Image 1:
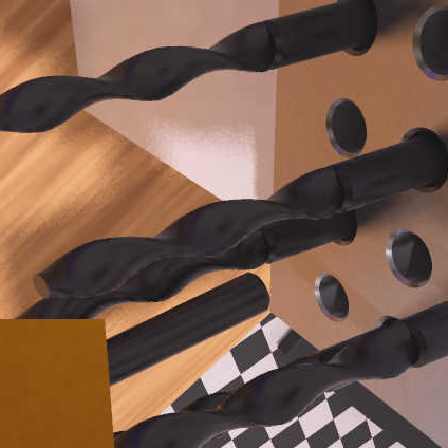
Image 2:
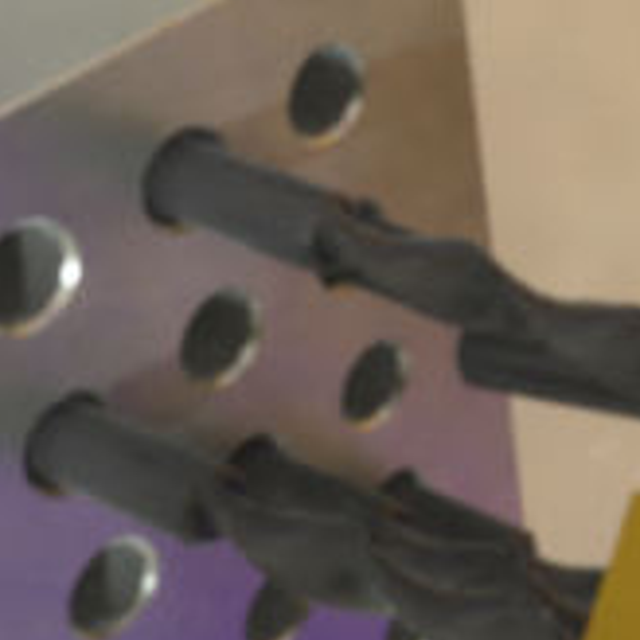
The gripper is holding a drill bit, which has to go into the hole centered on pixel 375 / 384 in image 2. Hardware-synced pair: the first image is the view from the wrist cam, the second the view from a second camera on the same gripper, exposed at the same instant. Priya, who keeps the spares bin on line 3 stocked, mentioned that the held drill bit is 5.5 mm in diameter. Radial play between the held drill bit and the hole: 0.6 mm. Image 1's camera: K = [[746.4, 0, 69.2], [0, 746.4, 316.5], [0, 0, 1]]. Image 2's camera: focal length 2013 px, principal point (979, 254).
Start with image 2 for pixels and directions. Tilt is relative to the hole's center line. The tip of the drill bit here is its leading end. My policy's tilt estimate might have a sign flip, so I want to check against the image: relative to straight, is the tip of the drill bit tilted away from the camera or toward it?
The tip is tilted away from the camera.
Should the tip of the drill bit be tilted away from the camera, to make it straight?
No
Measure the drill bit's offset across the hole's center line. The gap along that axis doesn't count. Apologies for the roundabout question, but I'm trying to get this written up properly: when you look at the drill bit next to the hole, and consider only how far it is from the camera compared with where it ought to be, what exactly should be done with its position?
Move it farther from the camera
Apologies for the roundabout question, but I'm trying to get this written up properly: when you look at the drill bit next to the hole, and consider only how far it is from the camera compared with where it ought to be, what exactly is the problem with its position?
It's too close to the camera
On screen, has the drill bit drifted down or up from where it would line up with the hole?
Up
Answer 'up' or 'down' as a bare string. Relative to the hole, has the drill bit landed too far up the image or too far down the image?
up
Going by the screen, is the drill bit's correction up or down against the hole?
The correction is down on the screen.
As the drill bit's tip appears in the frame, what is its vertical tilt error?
Tip tilted down
